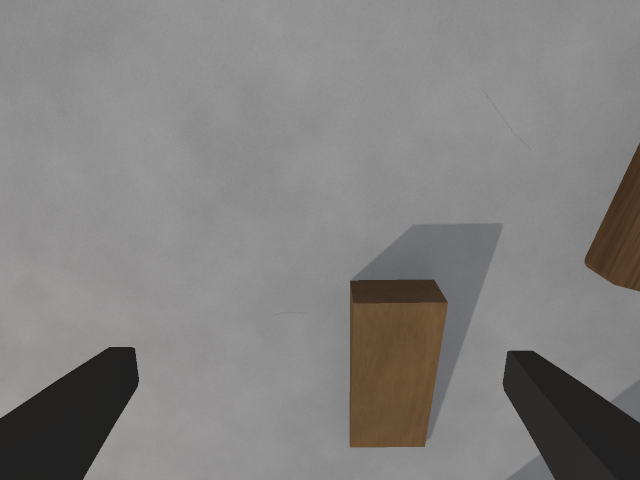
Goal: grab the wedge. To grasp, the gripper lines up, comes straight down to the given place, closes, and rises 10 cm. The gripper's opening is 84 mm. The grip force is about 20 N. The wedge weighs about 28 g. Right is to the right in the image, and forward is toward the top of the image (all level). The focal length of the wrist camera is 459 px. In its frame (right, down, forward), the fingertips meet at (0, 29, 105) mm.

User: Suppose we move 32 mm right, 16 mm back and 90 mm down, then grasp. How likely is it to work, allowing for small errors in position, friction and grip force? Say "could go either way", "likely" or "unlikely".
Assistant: could go either way

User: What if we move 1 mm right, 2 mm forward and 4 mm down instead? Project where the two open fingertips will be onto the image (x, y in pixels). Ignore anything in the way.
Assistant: (147, 347) and (505, 350)

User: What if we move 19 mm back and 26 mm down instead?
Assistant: (179, 368) and (463, 371)
